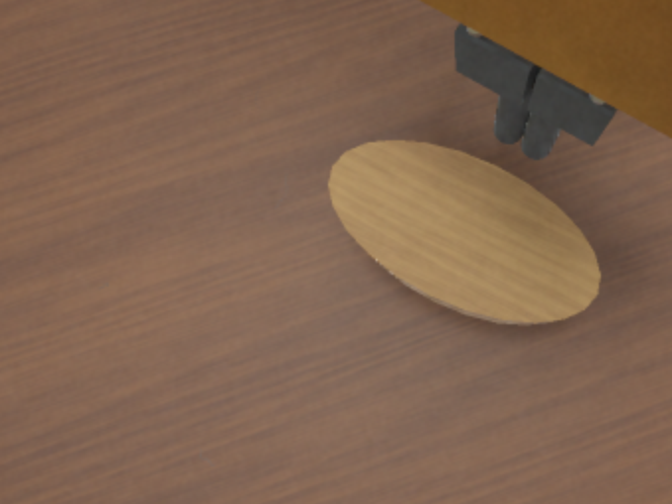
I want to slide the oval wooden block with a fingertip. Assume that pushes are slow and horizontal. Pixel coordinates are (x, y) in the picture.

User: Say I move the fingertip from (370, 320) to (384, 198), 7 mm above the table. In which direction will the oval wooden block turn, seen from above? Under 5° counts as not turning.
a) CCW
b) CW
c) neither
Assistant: b

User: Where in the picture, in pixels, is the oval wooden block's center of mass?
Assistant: (463, 237)
